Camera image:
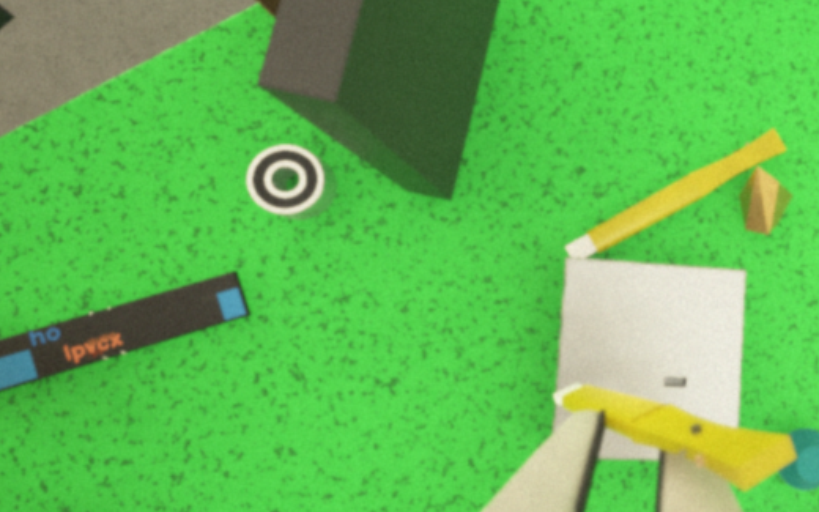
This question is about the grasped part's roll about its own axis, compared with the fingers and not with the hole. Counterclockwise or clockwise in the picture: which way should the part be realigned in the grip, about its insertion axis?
clockwise
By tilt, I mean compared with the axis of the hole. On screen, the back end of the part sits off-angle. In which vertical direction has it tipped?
Down
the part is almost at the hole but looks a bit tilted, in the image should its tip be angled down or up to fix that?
its tip should be angled down.
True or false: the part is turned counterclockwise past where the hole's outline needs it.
True
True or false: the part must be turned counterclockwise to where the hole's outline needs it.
False
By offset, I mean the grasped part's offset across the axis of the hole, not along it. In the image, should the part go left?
No
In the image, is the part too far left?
Yes
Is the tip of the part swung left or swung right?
It's swung left.
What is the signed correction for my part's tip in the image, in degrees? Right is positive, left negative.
22°
